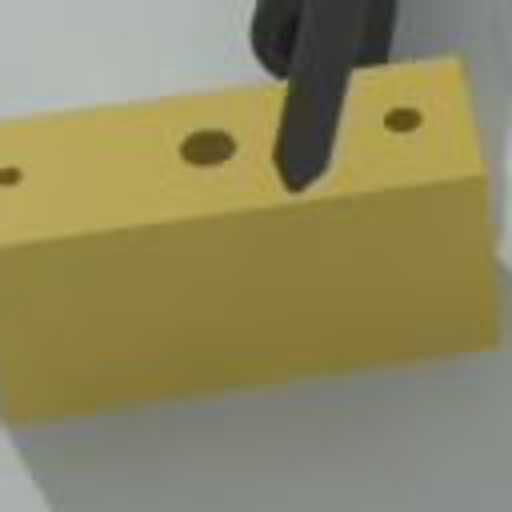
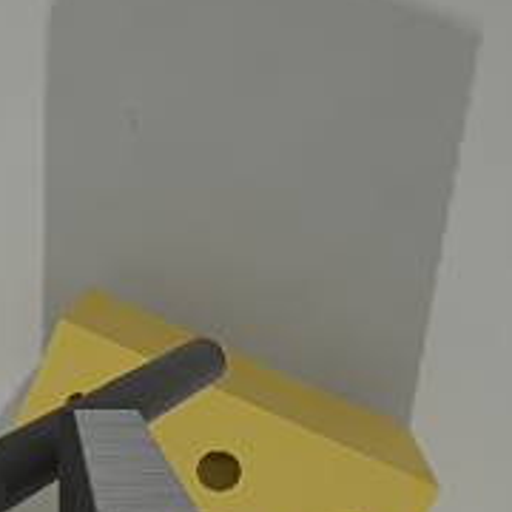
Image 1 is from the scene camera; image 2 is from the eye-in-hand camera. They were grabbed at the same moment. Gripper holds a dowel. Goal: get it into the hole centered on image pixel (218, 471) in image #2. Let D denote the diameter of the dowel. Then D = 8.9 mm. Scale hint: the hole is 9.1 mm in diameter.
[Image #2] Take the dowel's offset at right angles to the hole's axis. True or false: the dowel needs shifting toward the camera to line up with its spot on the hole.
False
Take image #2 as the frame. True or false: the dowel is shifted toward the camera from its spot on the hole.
True
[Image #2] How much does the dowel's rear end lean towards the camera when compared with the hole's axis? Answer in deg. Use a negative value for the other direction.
-1
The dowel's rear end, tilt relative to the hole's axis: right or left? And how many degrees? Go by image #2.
20° left
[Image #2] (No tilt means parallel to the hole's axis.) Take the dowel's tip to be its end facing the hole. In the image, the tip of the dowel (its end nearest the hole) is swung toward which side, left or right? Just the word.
right
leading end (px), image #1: (293, 189)
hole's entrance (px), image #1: (208, 147)
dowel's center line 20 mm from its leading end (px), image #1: (319, 80)
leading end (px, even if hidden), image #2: (213, 354)
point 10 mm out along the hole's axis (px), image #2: (217, 488)
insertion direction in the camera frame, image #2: [0.20, -0.26, 0.94]
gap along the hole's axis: 10.8 mm
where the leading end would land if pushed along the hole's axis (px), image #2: (214, 342)
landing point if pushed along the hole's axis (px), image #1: (301, 238)
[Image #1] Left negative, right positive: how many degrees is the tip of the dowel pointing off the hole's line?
-18°
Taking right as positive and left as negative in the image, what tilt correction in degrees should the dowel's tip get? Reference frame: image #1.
18°
